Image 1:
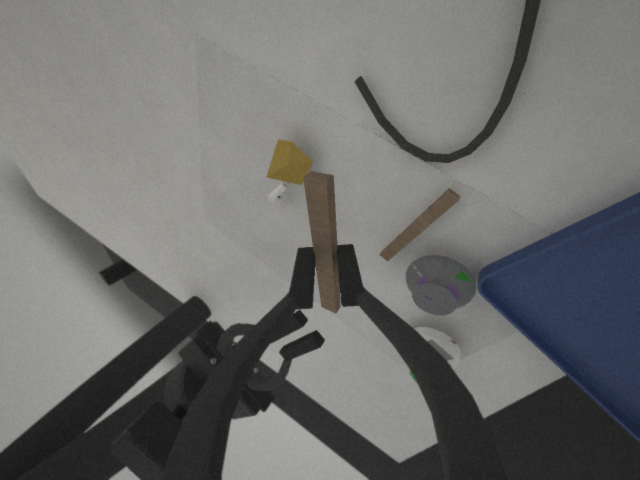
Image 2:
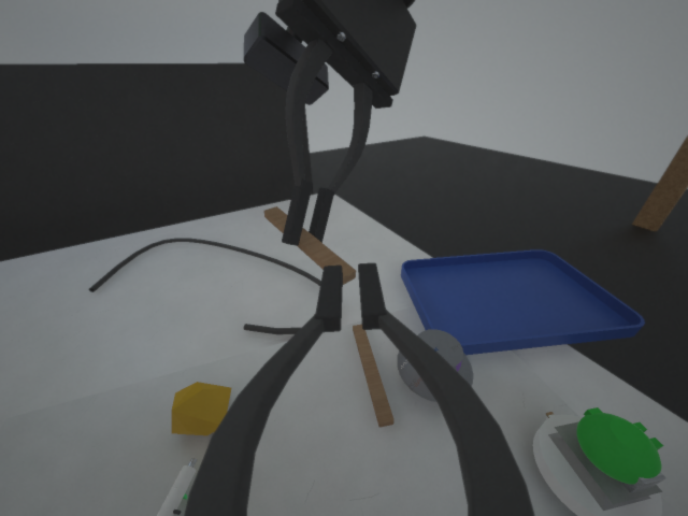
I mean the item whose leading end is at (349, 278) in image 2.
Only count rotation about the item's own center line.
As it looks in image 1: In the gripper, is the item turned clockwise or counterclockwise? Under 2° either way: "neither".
clockwise

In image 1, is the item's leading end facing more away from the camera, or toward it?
away

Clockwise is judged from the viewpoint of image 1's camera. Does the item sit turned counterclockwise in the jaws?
no
